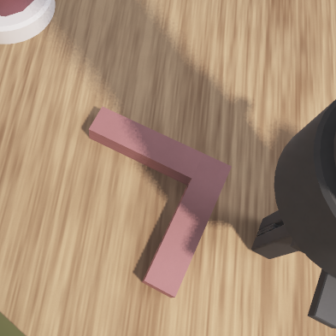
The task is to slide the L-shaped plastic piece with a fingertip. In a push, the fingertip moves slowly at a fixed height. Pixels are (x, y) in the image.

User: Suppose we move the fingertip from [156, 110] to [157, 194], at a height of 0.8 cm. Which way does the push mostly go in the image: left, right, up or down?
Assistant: down

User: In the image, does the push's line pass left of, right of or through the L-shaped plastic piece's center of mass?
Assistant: Left of it

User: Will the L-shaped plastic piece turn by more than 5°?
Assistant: Yes.
